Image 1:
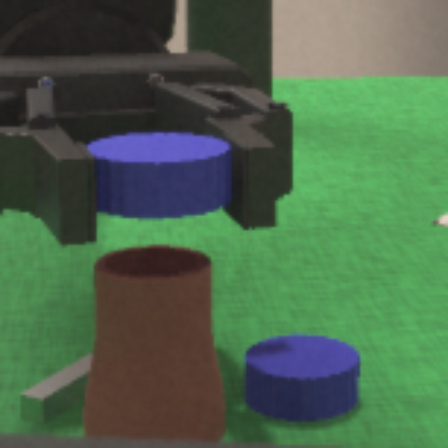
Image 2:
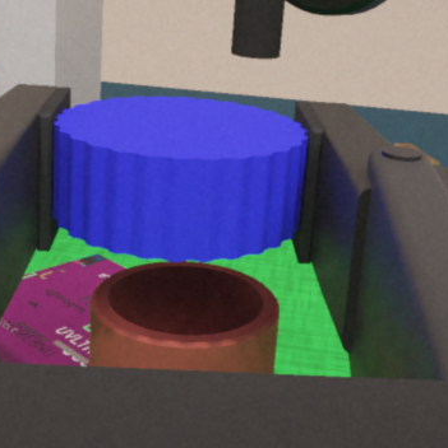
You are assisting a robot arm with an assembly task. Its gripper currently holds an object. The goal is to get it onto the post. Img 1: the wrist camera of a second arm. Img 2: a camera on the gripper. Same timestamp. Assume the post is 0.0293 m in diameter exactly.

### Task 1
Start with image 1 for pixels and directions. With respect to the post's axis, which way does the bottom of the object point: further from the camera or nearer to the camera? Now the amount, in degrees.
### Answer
0°
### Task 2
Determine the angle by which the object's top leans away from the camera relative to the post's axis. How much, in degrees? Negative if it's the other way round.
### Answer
0
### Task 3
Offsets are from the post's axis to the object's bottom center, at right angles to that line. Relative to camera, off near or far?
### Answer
Far
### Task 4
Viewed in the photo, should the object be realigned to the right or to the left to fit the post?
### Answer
Left
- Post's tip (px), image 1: (153, 261)
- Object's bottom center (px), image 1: (158, 200)
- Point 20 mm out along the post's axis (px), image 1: (152, 182)
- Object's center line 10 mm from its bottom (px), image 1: (158, 161)
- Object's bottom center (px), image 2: (177, 212)
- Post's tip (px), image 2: (186, 297)
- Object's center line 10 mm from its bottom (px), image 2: (181, 147)
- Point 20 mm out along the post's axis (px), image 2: (193, 174)
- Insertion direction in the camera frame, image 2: [-0.07, 0.96, 0.26]
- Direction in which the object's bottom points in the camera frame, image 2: [-0.07, 0.96, 0.26]
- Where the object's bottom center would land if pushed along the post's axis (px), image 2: (172, 304)
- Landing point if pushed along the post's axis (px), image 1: (159, 257)
